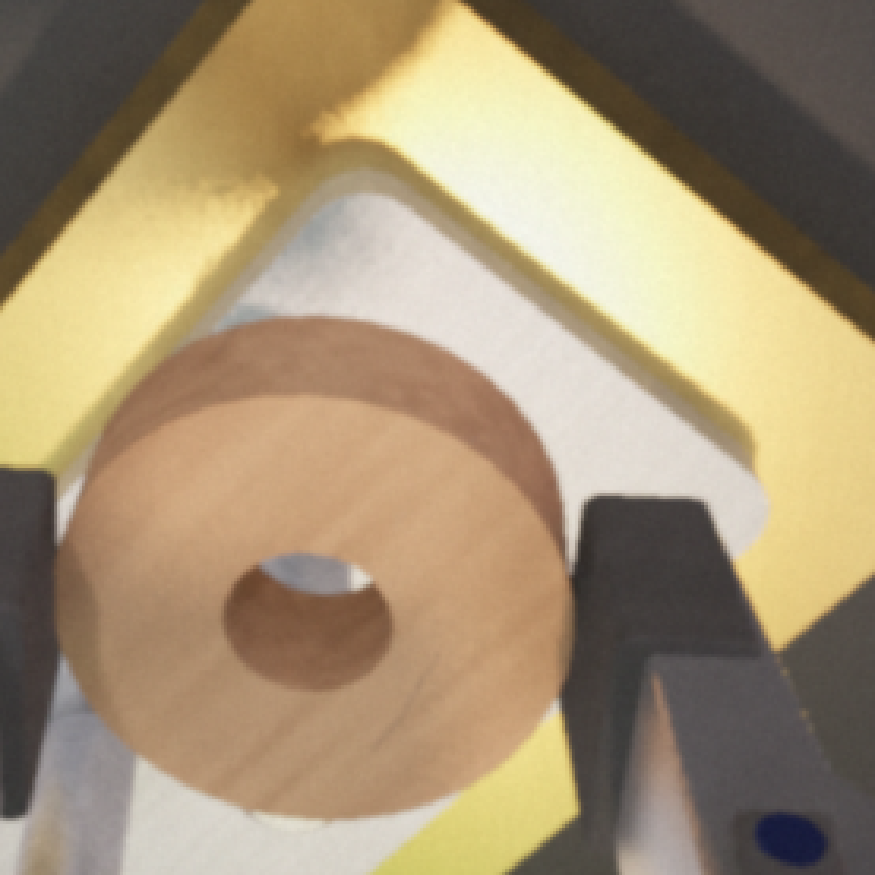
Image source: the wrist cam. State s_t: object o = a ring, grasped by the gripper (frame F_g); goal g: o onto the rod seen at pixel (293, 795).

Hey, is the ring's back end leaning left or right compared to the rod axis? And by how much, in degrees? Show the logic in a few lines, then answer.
Leading end at (321, 529)
10 mm back along its center line: (312, 587)
If it were straight, that would be at (321, 588)
The difference has a component of 8.7 px left
At about 10.82 px/mm, that's 8.7 / 10.82 = 0.8 mm
Its back end leans asin(0.8 / 10) = 5° that way, so its leading end points right
Final answer: left, 5 deg
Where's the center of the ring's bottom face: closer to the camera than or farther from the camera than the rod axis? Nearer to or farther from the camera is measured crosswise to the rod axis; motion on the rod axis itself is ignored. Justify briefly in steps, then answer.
Leading end at (321, 529), rod at (293, 795)
Gap along the axis ≈ 6.8 mm
Pushed straight on, it lands at (321, 491)
Its miss has a component of 303.0 px closer to the camera
Scale that way ≈ 7.54 px/mm
Offset = 303.0 / 7.54 = 40.2 mm
Final answer: closer
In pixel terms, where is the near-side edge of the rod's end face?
(293, 758)
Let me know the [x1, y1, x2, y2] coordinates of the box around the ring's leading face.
[85, 314, 564, 716]
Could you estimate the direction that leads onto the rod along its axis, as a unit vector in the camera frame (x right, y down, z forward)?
[0.06, -0.49, 0.87]
